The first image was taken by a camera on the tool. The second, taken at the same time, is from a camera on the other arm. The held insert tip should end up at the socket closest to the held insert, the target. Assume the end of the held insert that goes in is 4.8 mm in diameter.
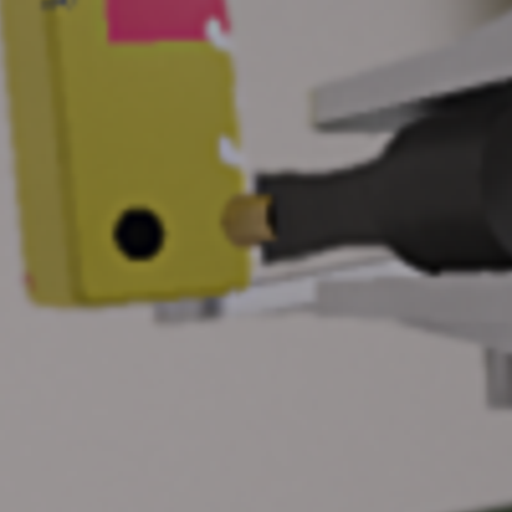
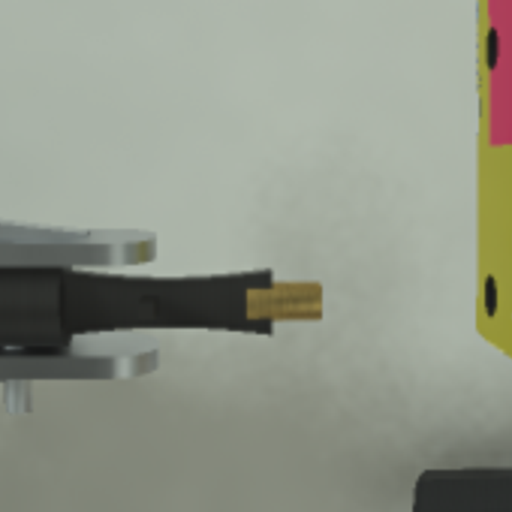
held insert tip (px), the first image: [245, 221]
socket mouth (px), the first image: [139, 234]
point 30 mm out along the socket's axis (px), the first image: [276, 220]
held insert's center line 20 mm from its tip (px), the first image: [363, 206]
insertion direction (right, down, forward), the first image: [-0.25, -0.03, 0.97]
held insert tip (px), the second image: [320, 300]
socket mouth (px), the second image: [490, 296]
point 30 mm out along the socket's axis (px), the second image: [249, 302]
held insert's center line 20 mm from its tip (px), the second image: [152, 302]
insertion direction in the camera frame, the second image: [0.99, -0.01, 0.16]
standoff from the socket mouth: 21.5 mm
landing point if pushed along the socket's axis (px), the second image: [493, 296]
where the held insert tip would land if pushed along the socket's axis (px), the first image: [151, 231]
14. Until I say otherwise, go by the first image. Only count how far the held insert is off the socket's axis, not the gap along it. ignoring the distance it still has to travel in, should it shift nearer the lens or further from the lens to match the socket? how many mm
nearer the lens, 1.3 mm
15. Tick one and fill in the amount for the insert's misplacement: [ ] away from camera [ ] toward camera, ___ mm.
Away from camera, 1.3 mm
